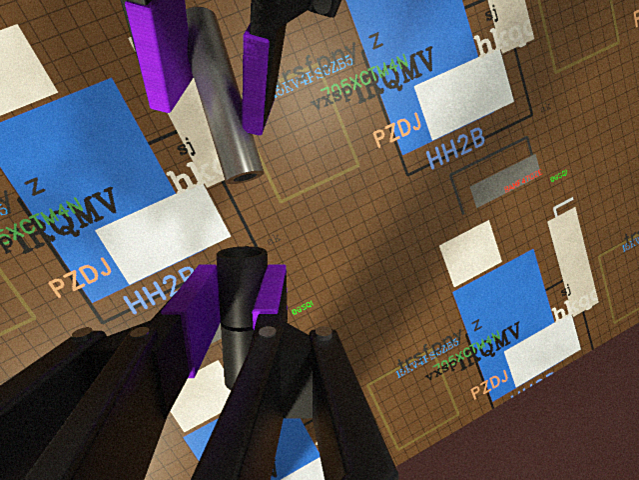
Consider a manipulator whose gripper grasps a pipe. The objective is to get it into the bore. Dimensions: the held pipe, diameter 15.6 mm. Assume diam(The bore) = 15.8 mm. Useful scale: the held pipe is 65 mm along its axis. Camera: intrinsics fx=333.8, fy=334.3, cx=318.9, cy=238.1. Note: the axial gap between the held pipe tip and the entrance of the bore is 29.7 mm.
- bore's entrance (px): (242, 251)
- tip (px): (245, 177)
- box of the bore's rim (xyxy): [222, 247, 261, 256]
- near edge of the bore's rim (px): (242, 256)
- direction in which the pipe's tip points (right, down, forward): [0.29, 0.96, -0.01]
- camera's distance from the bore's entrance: 14.0 cm
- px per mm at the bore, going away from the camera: 0.6
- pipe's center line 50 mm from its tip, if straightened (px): (239, 37)
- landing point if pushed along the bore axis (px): (248, 250)

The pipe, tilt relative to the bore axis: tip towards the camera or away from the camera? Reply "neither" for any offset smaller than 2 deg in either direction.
towards

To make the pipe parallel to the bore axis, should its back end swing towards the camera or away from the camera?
towards

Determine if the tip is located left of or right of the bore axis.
right

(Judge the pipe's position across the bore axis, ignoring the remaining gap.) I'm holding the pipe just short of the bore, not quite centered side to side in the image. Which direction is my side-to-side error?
Rightward.

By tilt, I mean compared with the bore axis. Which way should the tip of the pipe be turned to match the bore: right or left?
Left

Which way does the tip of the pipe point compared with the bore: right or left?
Right
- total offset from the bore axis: 3 mm
